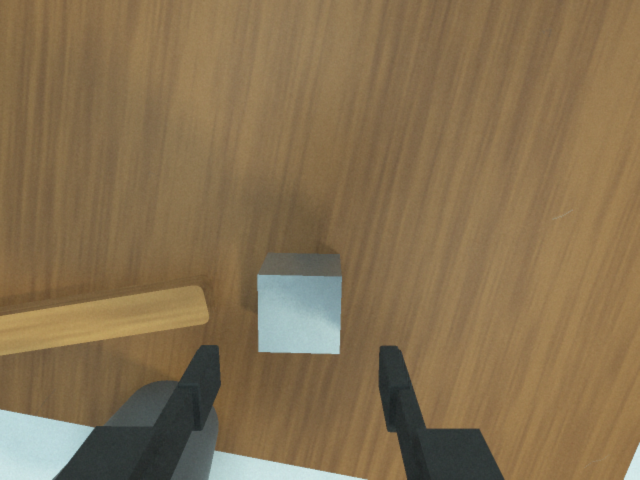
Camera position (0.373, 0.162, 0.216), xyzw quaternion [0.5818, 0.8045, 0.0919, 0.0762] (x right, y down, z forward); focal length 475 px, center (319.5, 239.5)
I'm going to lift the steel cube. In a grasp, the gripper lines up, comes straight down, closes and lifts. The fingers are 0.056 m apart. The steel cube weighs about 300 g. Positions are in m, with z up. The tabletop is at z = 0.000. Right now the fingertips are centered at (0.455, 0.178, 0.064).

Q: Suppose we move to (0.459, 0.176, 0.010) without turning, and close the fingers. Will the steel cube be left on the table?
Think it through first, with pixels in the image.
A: Open fingertips: (238, 314) and (359, 314)
Their height above the table: 0.010 m
Way in: clear.
The fingers overlap it by 0.024 m from their tips.
Width at the pads: 0.033 m
Once gripped, the pads press on it head-on.
Weight: about 300 g
Center of mass: (301, 300), 0.010 m horizontally from the middle of where it's gripped
The pads can hold that.
Answer: No.

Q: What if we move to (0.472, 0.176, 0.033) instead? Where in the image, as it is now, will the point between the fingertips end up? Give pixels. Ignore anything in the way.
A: (286, 362)

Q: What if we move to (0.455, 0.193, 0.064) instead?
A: (338, 377)

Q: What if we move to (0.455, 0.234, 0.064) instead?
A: (448, 411)

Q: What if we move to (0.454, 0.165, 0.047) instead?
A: (268, 331)

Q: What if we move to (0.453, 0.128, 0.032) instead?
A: (188, 287)

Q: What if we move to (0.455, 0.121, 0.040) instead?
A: (164, 294)
